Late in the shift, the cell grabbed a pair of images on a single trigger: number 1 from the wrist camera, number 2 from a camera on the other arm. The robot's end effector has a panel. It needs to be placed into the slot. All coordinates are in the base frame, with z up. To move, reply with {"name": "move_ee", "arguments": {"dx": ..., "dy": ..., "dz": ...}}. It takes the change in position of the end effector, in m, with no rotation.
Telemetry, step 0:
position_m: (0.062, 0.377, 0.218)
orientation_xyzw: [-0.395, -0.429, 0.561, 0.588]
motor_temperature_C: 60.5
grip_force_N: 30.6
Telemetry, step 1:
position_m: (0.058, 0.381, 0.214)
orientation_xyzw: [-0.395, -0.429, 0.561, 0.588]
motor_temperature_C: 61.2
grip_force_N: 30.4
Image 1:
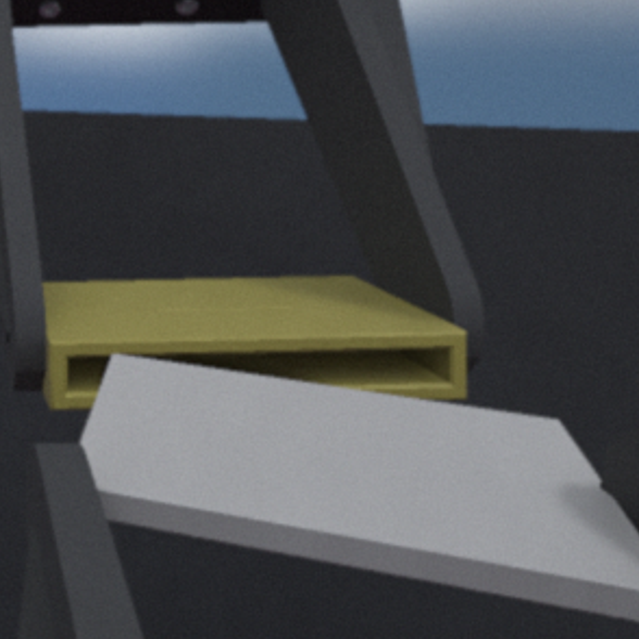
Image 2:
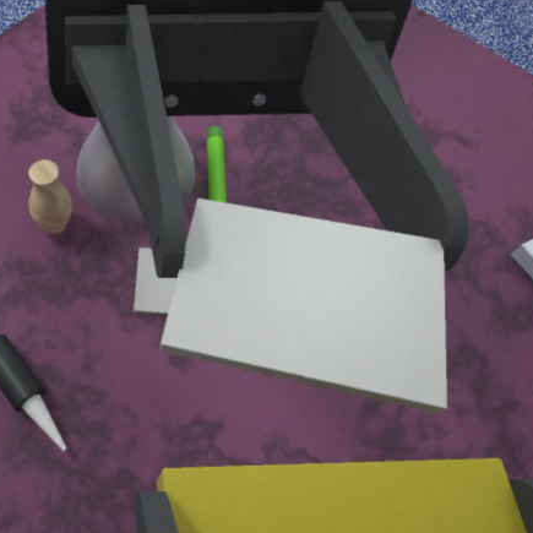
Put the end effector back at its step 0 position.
{"name": "move_ee", "arguments": {"dx": 0.004, "dy": -0.004, "dz": 0.004}}
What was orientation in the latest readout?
[-0.395, -0.429, 0.561, 0.588]
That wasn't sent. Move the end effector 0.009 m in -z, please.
{"name": "move_ee", "arguments": {"dx": 0.000, "dy": 0.000, "dz": -0.009}}
